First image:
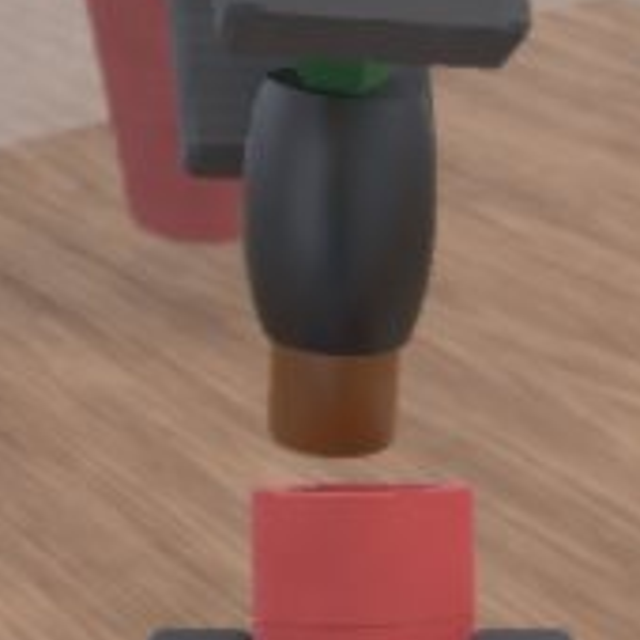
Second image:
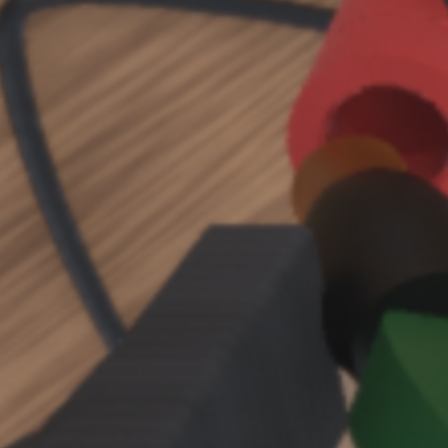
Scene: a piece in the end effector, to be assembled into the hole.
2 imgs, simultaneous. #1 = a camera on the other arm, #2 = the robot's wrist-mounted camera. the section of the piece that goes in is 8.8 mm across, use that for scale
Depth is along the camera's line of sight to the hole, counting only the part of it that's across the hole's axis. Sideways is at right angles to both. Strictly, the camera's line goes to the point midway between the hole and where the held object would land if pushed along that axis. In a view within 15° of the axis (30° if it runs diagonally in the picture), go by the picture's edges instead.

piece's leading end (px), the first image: (332, 435)
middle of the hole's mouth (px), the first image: (363, 487)
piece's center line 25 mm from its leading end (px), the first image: (346, 80)
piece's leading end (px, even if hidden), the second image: (349, 186)
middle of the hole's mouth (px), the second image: (388, 144)
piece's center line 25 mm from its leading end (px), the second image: (431, 341)
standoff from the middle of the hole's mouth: 3.6 mm
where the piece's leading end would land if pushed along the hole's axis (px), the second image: (357, 165)
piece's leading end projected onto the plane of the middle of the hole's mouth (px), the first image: (333, 486)
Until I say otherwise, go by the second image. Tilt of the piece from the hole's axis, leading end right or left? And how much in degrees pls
left, 19°
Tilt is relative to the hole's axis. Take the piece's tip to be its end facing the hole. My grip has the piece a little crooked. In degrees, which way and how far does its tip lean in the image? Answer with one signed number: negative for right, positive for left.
19°
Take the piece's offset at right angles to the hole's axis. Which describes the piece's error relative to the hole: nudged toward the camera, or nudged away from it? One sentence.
It's nudged away from the camera.
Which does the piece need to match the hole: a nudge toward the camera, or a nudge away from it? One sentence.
It needs a nudge toward the camera.
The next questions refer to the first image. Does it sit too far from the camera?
Yes.
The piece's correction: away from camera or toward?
Toward the camera.
